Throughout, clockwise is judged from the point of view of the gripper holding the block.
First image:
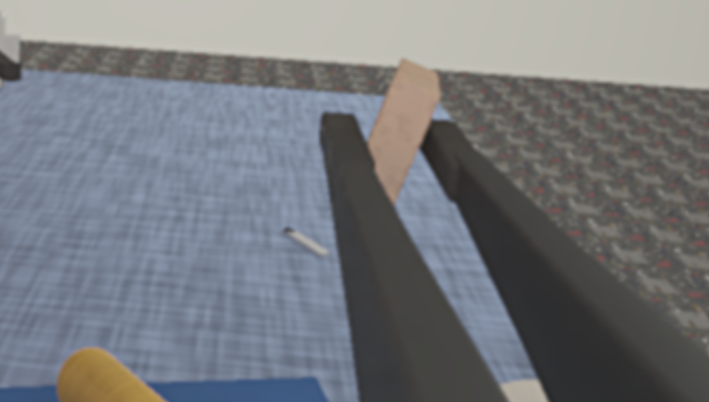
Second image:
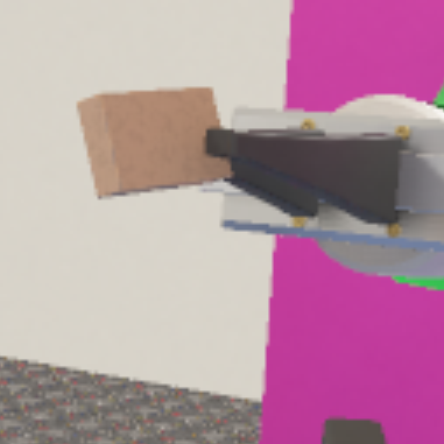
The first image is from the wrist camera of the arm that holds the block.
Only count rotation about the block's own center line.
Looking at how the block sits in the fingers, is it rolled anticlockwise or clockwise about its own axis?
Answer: Clockwise
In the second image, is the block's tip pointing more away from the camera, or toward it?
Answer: Toward
